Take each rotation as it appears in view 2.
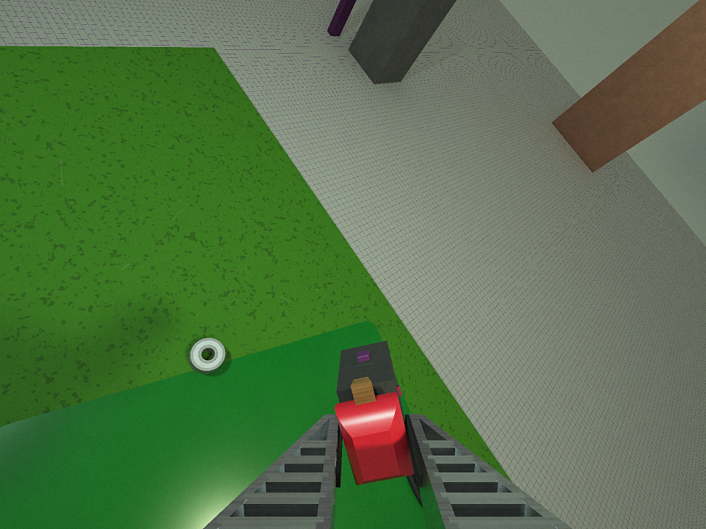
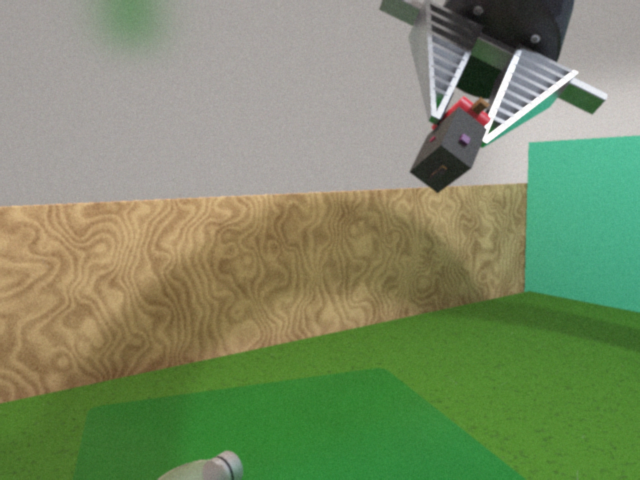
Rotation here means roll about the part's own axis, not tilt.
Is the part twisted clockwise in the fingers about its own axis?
Yes
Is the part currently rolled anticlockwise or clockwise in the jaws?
Clockwise
